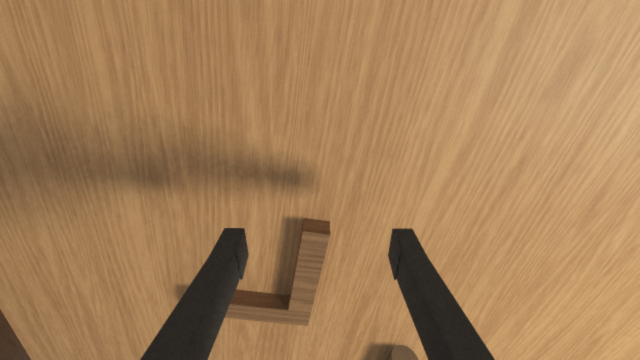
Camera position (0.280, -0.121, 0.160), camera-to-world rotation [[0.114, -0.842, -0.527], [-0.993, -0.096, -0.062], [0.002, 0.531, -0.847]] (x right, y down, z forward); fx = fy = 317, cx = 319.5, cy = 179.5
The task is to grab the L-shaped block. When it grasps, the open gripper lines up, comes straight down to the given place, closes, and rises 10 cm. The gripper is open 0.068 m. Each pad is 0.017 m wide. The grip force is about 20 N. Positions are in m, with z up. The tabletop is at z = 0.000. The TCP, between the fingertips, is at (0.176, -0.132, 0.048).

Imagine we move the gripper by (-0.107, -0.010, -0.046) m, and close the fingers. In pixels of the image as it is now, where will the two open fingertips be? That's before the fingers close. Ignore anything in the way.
(272, 303) and (359, 303)

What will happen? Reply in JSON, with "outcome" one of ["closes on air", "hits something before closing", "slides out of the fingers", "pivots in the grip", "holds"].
{"outcome": "hits something before closing"}
